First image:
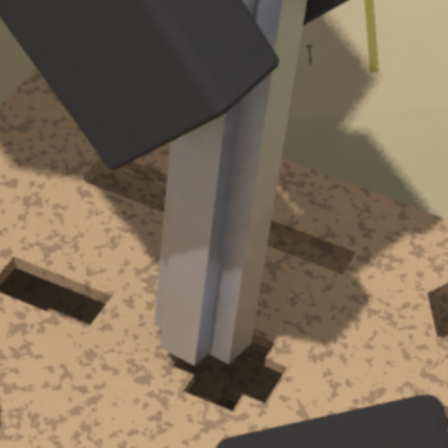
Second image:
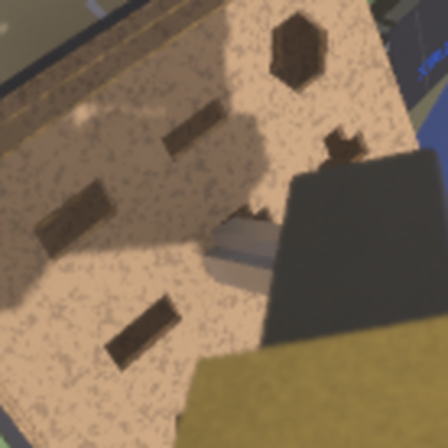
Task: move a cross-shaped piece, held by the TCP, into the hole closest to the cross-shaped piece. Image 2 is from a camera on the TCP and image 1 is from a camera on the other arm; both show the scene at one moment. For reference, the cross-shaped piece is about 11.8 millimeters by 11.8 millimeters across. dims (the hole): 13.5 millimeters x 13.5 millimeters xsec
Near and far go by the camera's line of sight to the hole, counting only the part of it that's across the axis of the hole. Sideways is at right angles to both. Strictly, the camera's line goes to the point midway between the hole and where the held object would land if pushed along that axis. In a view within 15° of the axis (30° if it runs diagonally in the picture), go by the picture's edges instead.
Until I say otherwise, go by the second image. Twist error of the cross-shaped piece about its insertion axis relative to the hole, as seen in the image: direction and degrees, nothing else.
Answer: clockwise 9°
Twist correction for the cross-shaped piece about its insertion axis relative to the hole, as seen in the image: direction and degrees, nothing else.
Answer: counterclockwise 9°
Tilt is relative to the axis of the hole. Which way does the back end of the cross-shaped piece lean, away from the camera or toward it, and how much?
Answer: Toward the camera, 7 degrees.
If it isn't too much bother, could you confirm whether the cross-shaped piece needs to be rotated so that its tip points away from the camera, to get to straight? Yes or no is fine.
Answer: No
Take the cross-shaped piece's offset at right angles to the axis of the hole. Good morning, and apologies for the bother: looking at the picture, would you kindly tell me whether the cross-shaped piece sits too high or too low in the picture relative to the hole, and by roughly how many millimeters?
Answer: Too low, by 3 mm
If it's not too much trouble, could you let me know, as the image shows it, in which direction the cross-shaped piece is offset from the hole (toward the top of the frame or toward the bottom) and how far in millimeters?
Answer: Toward the bottom of the frame, 3 mm
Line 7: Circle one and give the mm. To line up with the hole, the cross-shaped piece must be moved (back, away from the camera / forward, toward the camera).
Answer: Back, away from the camera, 4 mm
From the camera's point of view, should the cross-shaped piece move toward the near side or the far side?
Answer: Toward the far side.
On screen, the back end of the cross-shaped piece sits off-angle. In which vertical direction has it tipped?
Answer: Up
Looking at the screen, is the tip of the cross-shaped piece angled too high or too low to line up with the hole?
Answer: Too low
